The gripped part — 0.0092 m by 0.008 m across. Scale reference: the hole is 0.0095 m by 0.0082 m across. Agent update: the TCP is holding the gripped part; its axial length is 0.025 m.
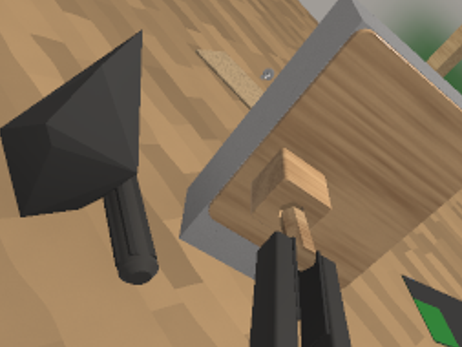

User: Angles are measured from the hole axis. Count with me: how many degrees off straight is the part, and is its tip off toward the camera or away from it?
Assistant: 4 degrees, away from the camera.
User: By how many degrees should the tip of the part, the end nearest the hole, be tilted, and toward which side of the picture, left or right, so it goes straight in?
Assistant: 5° to the right
